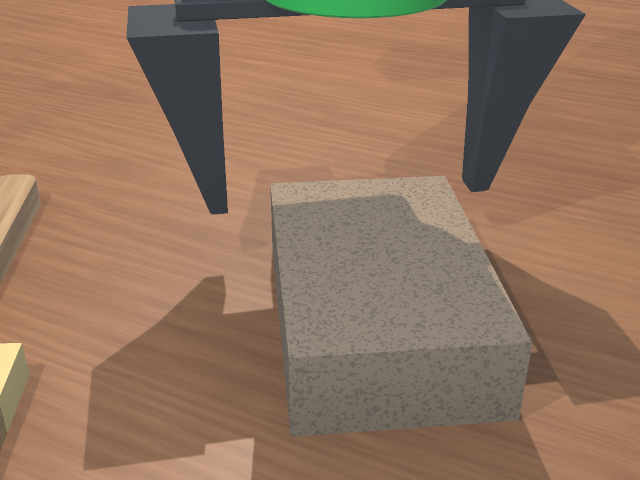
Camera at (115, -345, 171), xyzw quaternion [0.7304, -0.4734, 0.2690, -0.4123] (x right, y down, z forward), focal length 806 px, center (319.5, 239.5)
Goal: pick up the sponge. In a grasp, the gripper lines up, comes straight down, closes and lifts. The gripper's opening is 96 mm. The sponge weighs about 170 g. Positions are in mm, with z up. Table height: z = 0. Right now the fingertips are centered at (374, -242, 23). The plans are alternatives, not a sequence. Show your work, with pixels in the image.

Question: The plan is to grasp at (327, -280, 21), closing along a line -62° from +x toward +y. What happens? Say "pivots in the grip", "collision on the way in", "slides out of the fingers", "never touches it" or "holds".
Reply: Open fingertips: (255, 291) and (544, 280)
Their height above the table: 21 mm
Way in: clear.
The fingers overlap it by 8 mm from their tips.
Width at the pads: 68 mm
Once gripped, the pads press on it head-on.
Weight: about 170 g
Center of mass: (379, 287), 9 mm horizontally from the middle of where it's gripped
The pads can hold that.
Answer: holds

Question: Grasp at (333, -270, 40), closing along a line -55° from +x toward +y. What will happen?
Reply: Open fingertips: (235, 233) and (519, 206)
Their height above the table: 40 mm
Way in: clear.
Between the pads: nothing. They close 11 mm short of it.
Answer: The fingers miss it, and close on air.
